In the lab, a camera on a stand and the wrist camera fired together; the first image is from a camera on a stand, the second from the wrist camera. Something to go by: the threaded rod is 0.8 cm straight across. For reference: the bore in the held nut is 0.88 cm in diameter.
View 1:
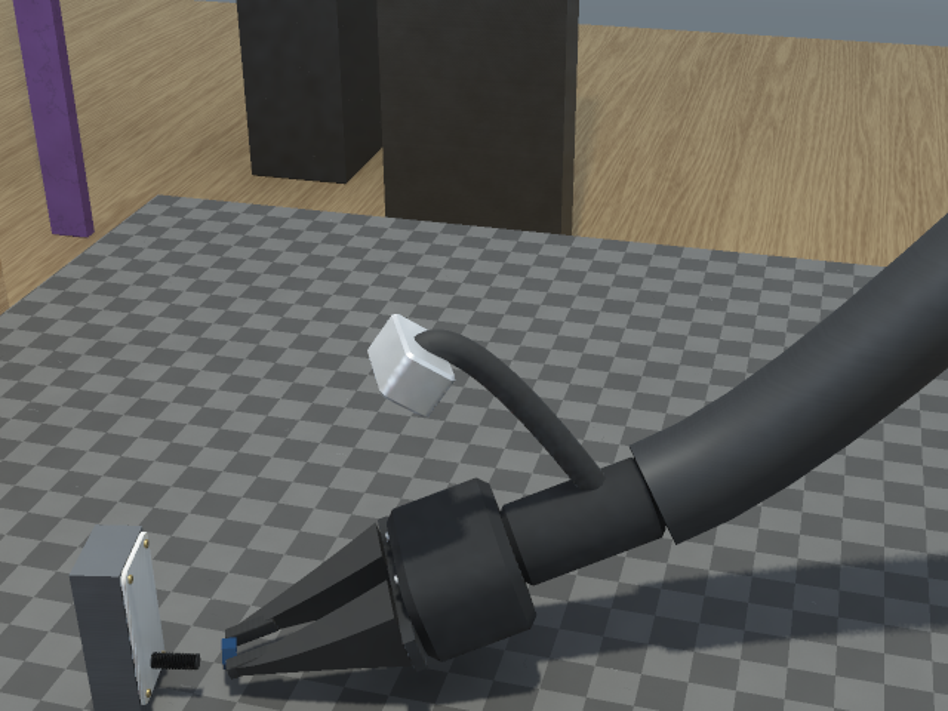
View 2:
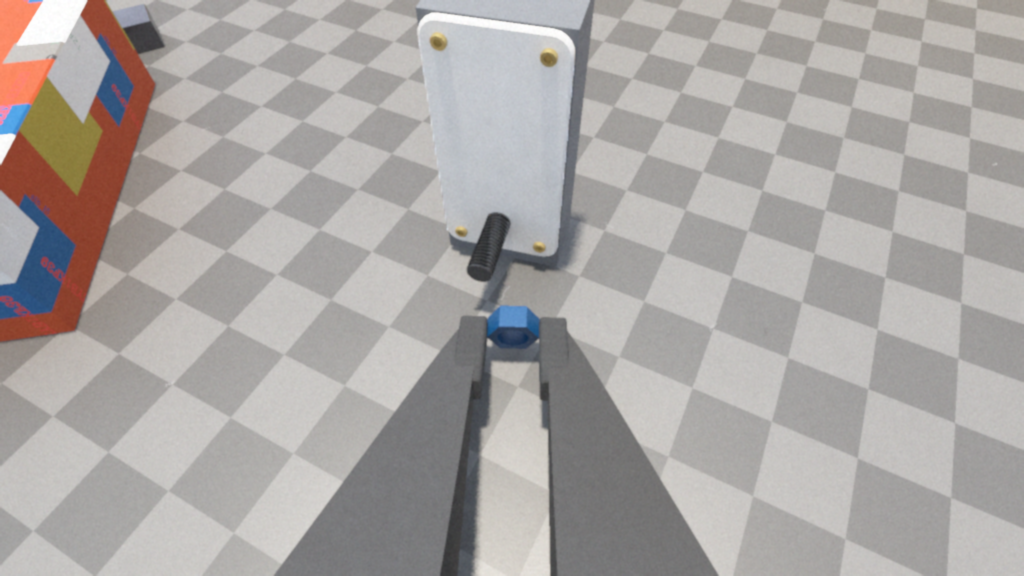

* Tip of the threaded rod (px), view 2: (478, 274)
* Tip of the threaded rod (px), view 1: (198, 661)
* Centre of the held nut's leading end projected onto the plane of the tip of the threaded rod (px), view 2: (520, 295)
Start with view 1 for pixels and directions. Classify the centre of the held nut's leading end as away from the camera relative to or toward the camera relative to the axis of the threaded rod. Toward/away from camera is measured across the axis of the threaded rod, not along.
Away
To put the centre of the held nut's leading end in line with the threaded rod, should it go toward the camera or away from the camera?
Toward
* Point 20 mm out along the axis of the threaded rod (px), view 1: (240, 663)
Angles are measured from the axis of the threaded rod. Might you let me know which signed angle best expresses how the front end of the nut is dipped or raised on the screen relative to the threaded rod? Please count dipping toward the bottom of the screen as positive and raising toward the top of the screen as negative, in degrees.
+6.9°
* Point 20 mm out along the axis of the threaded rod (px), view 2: (456, 331)
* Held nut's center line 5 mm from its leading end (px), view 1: (232, 653)
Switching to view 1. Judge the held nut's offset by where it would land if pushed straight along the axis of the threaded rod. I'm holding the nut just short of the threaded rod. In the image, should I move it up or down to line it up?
down
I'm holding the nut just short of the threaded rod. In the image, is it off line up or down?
up
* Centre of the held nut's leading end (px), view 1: (222, 654)
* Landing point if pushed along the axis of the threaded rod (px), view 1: (205, 653)
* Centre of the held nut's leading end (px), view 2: (513, 317)
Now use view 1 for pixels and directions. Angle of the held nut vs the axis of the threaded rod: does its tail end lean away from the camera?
Yes
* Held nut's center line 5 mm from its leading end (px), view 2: (513, 332)
